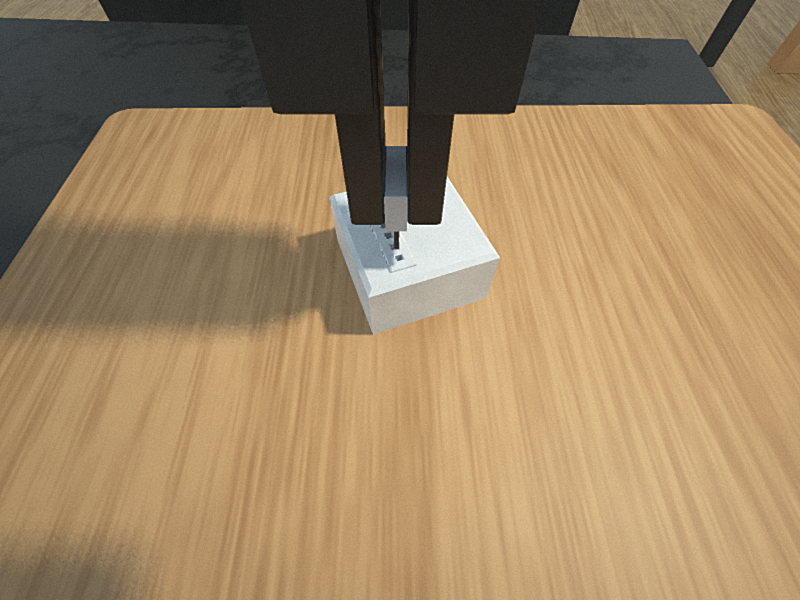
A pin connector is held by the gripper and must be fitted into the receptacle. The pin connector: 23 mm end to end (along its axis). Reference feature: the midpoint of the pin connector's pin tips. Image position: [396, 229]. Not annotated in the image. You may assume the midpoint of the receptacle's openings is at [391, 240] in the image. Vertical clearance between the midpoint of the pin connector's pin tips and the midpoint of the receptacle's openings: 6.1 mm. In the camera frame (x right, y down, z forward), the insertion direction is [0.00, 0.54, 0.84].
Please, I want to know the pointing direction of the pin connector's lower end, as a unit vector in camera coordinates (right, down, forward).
[0.00, 0.54, 0.84]
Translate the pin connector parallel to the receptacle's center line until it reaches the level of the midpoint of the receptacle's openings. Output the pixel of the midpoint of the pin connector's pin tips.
[397, 242]
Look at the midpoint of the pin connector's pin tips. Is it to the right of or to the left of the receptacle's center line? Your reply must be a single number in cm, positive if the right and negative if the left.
0.19
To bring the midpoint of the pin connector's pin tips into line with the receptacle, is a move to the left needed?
Yes
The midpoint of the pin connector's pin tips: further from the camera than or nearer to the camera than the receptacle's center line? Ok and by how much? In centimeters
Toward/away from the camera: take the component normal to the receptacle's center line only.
Nearer, 0.08 cm
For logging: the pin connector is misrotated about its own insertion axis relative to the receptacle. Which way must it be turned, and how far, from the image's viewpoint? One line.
counterclockwise 20 degrees
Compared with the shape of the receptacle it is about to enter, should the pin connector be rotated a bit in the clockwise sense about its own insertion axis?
No
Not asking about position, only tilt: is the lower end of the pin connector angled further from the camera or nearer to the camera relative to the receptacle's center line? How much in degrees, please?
0°
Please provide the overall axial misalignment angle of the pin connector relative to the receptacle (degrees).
0°
